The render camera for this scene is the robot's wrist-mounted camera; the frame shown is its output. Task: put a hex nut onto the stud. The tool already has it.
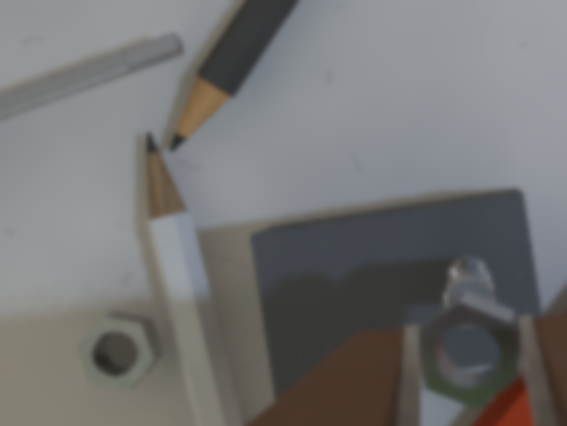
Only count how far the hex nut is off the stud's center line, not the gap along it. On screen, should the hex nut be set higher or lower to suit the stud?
higher
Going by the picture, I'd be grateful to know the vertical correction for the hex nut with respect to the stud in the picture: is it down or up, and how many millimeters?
Up, 4.0 mm
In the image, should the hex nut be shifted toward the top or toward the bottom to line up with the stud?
Toward the top
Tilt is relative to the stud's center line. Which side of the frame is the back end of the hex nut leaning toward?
Left
